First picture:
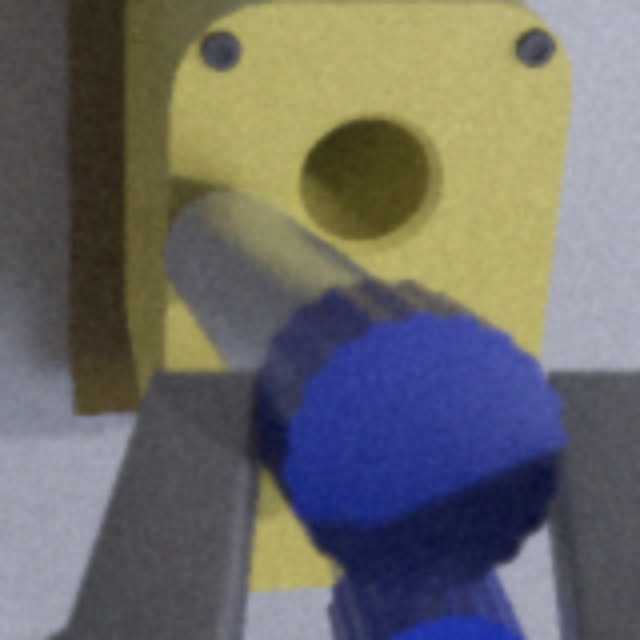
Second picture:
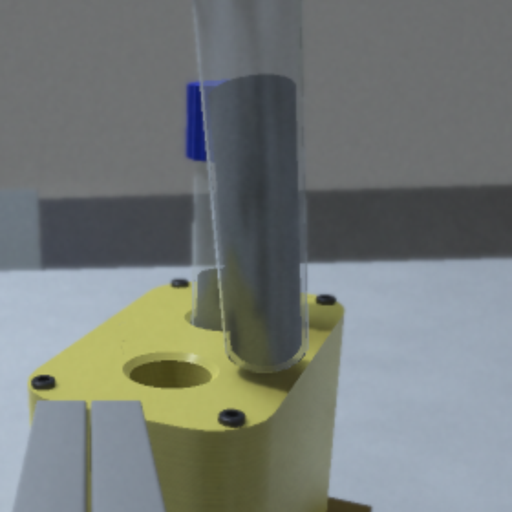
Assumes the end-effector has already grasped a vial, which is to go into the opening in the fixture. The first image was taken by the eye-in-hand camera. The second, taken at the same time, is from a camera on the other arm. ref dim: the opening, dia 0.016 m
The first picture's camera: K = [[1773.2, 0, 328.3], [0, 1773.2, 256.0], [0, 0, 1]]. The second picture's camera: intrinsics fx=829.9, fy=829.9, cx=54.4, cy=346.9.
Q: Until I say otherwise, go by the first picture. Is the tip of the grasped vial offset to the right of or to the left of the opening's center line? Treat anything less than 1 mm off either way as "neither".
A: Left

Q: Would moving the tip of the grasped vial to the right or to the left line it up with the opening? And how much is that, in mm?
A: 18.0 mm right

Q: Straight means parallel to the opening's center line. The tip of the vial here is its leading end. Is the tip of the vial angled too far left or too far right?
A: Too far left

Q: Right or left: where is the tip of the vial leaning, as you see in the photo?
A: left

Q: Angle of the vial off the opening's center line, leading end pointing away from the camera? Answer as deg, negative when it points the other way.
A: 16.5
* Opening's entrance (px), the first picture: [367, 185]
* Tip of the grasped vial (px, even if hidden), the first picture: [229, 254]
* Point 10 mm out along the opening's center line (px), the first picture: [384, 221]
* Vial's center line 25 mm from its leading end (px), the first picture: [264, 289]
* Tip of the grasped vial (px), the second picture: [266, 349]
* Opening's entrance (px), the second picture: [170, 369]
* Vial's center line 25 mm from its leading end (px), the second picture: [259, 235]
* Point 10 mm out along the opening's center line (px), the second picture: [171, 320]
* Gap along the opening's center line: 4.4 mm
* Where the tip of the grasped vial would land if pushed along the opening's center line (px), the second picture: [265, 370]
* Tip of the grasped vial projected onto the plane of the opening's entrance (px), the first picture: [224, 238]
